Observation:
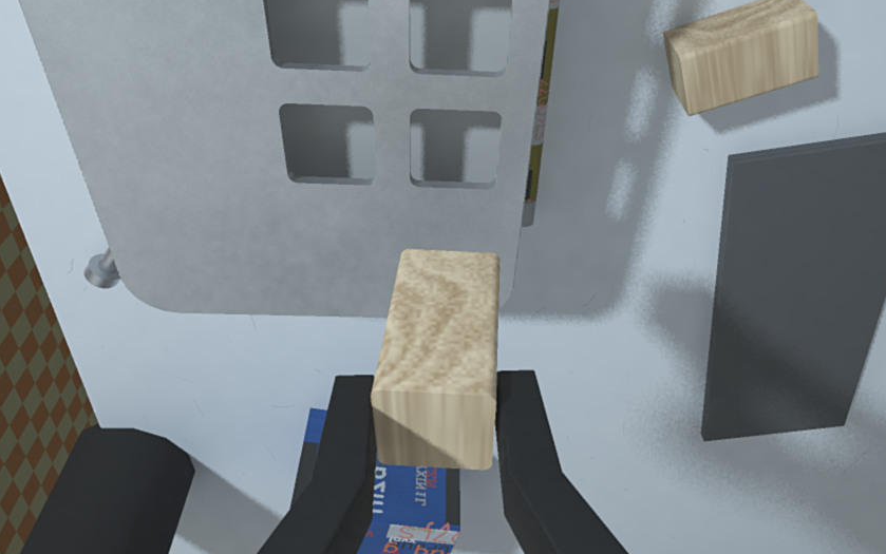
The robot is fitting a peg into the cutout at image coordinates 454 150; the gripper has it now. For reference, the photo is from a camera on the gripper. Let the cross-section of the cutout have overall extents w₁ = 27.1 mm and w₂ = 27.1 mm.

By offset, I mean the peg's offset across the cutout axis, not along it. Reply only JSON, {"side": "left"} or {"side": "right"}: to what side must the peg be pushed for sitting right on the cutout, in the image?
{"side": "right"}
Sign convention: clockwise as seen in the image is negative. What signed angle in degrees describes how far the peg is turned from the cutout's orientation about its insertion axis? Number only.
2
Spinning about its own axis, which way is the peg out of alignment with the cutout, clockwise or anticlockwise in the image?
It's out anticlockwise.
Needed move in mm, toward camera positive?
14.8 mm
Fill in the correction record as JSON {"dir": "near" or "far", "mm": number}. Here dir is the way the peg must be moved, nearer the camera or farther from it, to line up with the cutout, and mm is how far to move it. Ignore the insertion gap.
{"dir": "near", "mm": 14.8}
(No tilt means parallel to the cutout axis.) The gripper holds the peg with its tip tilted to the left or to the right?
The tip is tilted to the right.
